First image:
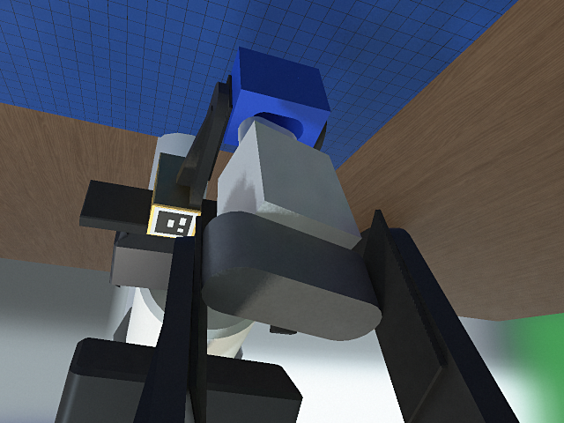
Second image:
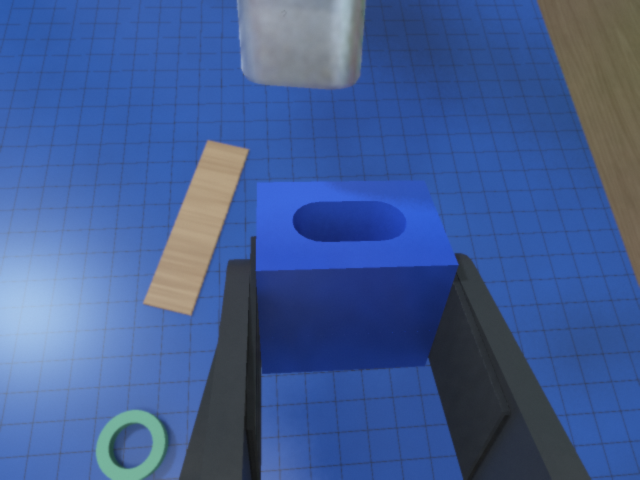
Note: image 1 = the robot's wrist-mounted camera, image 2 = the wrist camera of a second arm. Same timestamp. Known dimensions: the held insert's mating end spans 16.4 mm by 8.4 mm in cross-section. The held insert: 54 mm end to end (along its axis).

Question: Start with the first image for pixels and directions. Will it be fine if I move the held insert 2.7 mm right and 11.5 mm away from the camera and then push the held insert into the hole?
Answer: Not yet. Tilt the held insert's rear end 6° away from the camera, pivoting on its leading end. Twist it 13° counterclockwise, as seen from its rear end. Then make that move, and push it straight in.

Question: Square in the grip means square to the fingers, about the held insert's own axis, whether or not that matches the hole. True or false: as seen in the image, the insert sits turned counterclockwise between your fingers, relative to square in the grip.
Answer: False

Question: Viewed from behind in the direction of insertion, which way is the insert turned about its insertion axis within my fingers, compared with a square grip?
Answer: Clockwise
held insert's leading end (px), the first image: (267, 136)
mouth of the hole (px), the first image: (276, 127)
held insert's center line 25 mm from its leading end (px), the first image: (278, 197)
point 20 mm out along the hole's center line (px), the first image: (282, 172)
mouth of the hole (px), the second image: (349, 220)
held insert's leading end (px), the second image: (300, 77)
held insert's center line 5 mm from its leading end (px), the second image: (301, 39)
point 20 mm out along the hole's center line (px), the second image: (363, 96)
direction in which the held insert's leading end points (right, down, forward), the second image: [-0.03, 0.80, 0.59]
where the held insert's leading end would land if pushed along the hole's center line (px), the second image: (298, 184)
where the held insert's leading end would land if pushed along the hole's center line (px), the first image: (263, 96)

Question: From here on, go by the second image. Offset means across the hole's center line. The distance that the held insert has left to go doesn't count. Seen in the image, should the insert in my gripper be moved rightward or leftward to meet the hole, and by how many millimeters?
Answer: Rightward, 8.3 mm

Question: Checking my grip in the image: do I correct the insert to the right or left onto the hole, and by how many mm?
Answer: Right, 8.3 mm
